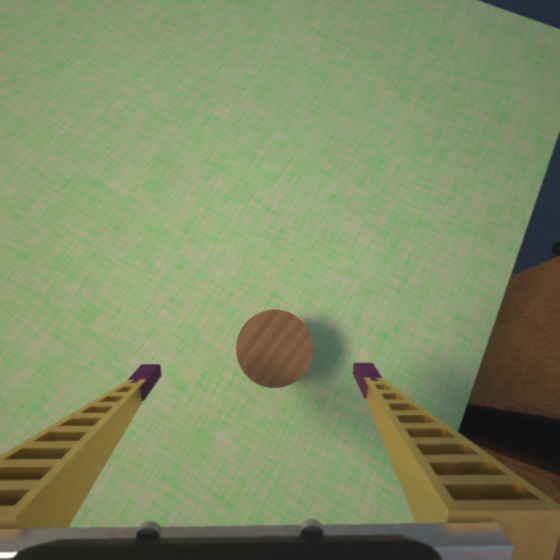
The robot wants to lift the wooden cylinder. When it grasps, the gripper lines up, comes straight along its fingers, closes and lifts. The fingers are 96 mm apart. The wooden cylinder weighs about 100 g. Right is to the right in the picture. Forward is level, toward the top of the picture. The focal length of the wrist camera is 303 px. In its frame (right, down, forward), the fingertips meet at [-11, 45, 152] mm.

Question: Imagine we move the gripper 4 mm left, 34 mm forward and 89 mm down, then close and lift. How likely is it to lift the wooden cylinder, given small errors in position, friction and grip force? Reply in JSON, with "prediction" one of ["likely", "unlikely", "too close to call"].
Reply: {"prediction": "likely"}

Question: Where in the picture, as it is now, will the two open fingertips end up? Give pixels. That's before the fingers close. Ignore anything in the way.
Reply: [201, 327] and [319, 326]

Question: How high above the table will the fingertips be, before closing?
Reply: 51 mm

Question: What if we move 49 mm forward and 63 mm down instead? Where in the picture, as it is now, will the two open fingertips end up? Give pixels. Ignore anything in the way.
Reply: [199, 302] and [328, 301]

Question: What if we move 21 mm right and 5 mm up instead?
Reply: [200, 369] and [397, 368]

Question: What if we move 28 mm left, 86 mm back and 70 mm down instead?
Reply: [143, 510] and [293, 508]

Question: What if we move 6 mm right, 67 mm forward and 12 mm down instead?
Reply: [191, 254] and [350, 254]
